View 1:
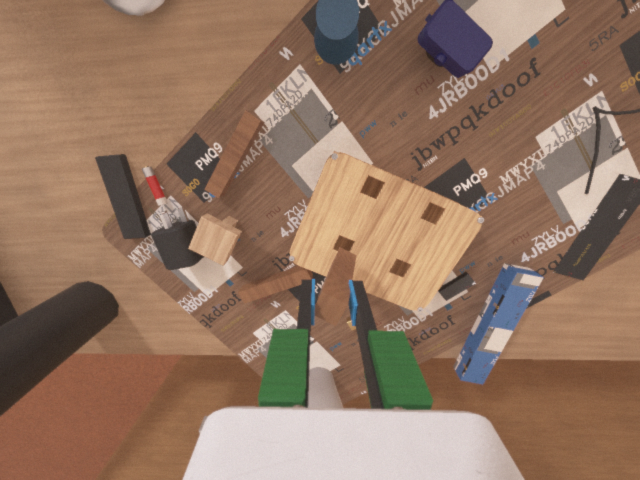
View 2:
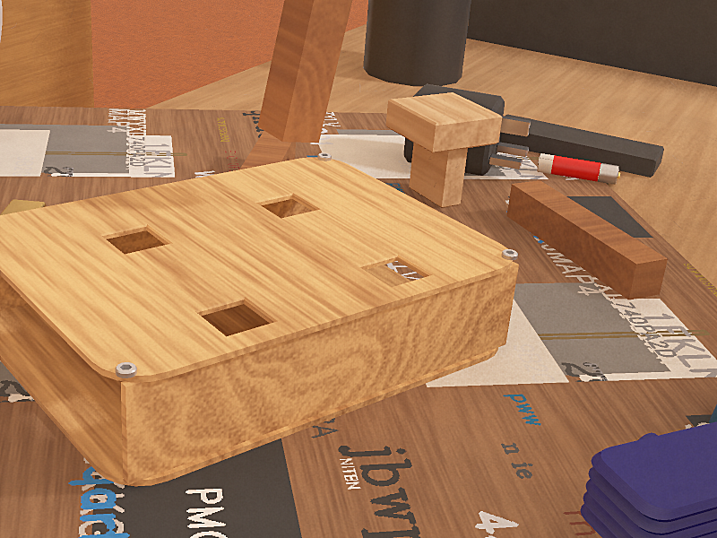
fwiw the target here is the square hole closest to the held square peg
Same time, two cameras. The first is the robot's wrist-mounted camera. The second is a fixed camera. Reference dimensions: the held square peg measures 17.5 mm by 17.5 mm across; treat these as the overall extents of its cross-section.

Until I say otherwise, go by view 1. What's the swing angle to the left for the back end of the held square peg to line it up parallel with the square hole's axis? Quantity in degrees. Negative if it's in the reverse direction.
-7.6

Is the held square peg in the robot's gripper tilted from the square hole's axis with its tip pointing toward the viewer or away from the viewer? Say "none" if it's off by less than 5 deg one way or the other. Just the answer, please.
away

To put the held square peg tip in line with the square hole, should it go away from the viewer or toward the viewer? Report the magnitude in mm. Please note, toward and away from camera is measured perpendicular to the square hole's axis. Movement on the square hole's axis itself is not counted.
1.6 mm toward

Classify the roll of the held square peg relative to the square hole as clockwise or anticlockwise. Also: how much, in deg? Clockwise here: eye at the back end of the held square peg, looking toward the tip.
1.0 deg clockwise

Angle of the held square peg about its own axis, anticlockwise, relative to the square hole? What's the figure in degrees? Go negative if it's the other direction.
-1.0

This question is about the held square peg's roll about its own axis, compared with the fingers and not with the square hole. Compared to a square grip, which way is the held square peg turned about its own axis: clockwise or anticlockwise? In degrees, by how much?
23.2 deg clockwise
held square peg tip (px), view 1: (344, 258)
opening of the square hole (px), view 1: (343, 245)
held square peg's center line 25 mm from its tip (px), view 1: (341, 268)
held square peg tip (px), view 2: (288, 134)
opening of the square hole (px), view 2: (287, 205)
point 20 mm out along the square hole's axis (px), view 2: (289, 158)
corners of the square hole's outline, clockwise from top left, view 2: (255, 201), (292, 193), (318, 209), (281, 217)
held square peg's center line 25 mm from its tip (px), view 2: (302, 72)
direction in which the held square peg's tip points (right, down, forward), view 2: [-0.24, 0.90, 0.36]
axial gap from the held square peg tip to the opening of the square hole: 29.0 mm
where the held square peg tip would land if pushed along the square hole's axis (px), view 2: (284, 203)
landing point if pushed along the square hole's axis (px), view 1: (343, 247)
